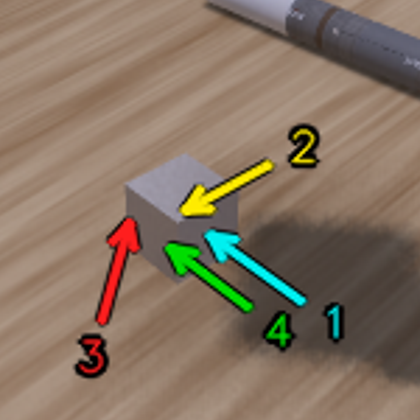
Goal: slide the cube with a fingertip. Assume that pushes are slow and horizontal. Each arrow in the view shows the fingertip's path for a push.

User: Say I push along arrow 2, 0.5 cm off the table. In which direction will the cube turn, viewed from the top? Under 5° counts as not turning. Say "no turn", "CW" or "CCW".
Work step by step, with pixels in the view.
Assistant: The push goes from (268, 165) to (186, 210).
In the view, it goes mostly left.
The center of mass is at (181, 217). Projected to the push's height, it's at (181, 233).
The push's line passes above the center of mass.
Pushing left, above the center of mass, turns it counterclockwise.
Answer: CCW
